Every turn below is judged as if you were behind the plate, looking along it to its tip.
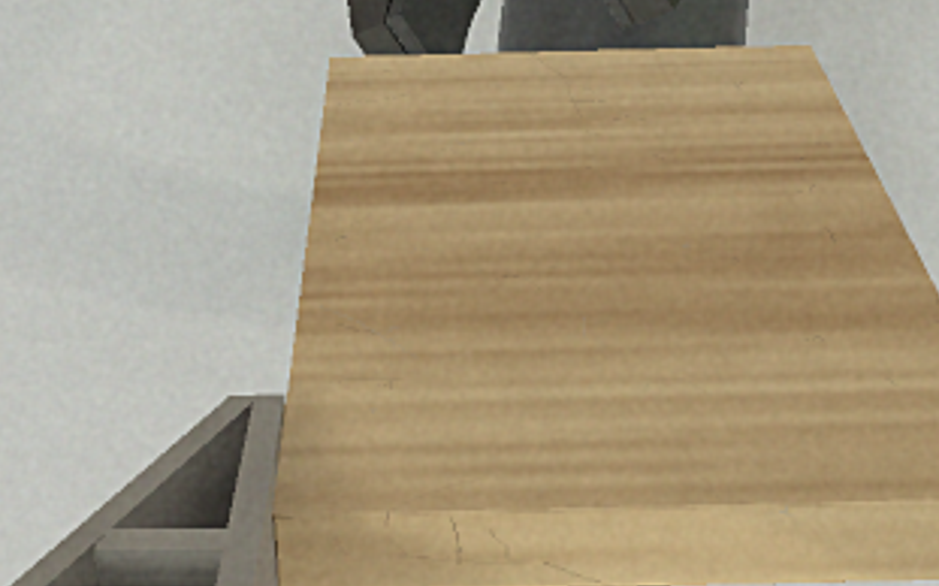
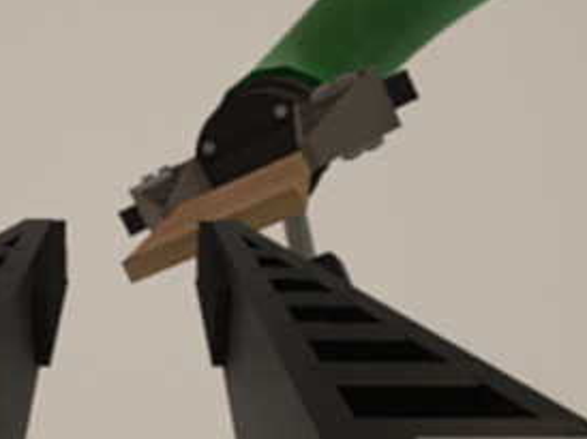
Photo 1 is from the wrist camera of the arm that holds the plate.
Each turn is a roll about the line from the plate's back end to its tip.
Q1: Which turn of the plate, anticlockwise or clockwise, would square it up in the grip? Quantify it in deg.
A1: clockwise, 2°
